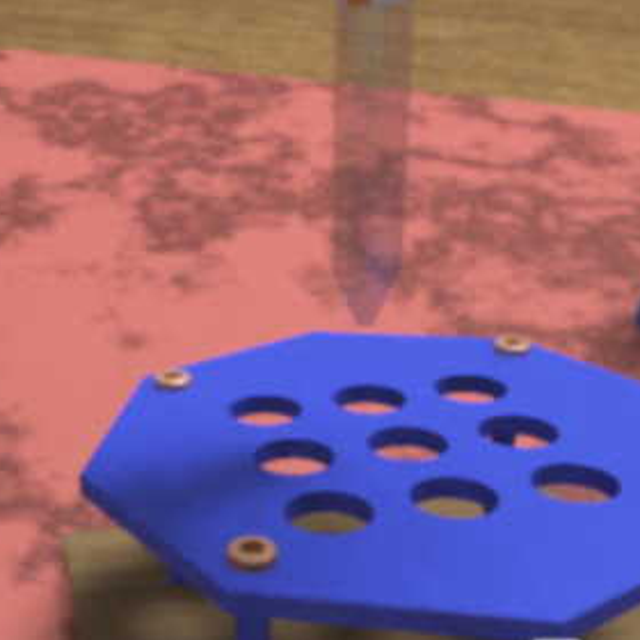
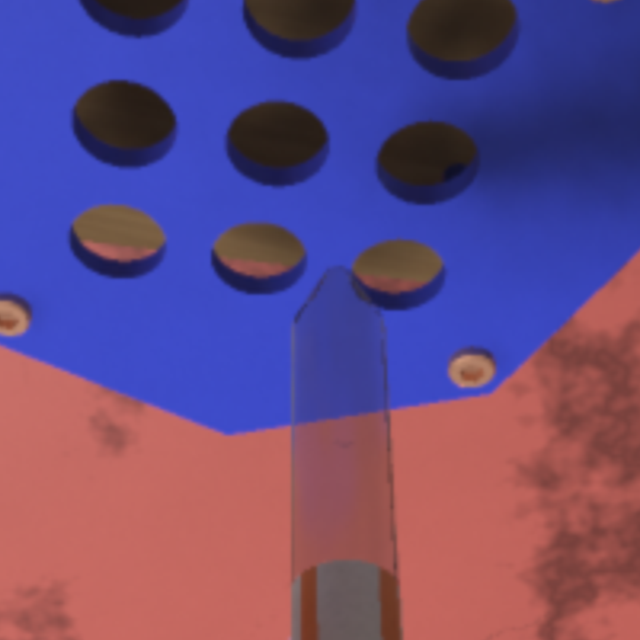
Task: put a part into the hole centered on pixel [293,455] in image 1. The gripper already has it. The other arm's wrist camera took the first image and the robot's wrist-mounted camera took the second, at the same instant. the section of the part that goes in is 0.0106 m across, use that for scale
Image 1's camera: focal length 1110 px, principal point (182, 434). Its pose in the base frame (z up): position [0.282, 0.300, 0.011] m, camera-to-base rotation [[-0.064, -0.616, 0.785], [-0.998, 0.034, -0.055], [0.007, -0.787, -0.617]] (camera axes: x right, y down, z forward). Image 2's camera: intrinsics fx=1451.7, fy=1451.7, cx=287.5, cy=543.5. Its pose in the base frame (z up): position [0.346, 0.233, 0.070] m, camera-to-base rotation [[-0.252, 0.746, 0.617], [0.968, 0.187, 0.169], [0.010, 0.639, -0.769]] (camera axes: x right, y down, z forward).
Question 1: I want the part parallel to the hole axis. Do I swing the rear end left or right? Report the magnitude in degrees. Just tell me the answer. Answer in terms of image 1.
Right, 0.3 deg
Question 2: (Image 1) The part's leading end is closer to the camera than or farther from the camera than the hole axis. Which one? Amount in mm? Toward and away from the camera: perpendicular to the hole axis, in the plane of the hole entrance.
Farther, 4 mm
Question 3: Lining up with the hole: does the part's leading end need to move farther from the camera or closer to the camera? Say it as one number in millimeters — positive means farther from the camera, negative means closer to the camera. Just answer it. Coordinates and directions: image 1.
-4
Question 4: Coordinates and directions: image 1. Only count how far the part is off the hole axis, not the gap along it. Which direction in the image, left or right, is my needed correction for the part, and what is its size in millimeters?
Left, 11 mm
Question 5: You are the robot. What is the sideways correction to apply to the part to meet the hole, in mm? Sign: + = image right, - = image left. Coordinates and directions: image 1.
-11 mm
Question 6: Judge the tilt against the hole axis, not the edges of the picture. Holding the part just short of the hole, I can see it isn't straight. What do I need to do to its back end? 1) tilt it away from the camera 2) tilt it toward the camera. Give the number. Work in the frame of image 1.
1
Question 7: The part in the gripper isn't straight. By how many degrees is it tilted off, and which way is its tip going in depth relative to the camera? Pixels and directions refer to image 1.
2.0°, tip away from the camera
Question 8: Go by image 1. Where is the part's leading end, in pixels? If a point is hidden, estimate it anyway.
(364, 323)
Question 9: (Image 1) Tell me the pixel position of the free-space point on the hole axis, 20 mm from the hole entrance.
(294, 337)
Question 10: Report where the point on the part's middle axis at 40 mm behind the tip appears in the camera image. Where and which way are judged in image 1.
(373, 52)
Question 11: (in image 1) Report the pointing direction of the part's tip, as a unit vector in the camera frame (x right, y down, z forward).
[0.04, 0.89, 0.45]
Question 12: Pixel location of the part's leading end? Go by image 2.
(336, 273)
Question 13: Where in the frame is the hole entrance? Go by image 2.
(427, 164)
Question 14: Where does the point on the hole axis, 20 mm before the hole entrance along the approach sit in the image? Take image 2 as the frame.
(433, 272)
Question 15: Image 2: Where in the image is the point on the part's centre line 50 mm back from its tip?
(346, 620)
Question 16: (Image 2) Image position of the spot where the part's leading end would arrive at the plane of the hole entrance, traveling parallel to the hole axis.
(337, 159)
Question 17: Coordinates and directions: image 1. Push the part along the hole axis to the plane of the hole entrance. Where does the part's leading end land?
(360, 445)
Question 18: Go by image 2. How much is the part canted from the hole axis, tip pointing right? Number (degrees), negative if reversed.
-1.2
